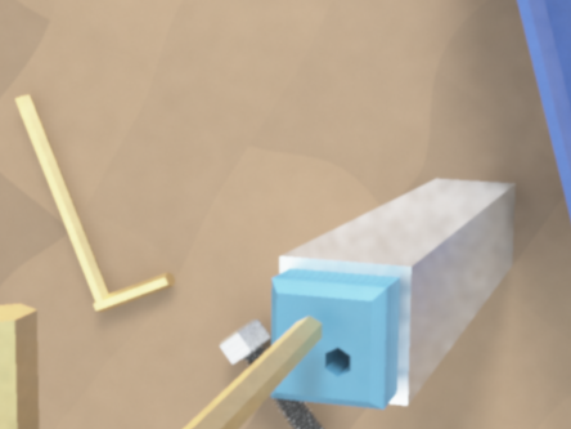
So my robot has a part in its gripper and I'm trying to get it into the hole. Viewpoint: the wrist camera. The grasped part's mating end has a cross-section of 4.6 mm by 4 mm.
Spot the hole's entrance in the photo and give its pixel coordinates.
(337, 362)

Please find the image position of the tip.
(309, 329)

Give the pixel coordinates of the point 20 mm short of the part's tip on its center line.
(261, 378)

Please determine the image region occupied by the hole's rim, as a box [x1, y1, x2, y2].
[325, 348, 350, 376]

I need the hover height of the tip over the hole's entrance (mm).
3 mm

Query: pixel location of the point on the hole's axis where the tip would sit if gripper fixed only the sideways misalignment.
(329, 369)

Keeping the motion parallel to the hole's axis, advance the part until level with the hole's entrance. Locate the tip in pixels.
(318, 323)

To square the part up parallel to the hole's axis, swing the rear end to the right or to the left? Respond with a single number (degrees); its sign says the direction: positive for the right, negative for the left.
-6.3

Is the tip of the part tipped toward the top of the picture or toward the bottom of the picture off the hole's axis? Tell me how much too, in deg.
up, 0.1 deg

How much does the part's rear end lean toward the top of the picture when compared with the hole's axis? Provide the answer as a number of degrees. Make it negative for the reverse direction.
-0.1

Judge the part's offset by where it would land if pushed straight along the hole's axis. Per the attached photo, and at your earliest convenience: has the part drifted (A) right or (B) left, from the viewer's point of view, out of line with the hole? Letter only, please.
B

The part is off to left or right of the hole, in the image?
Left

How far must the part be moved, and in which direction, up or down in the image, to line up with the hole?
6 mm down

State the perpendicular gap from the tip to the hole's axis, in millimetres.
7 mm
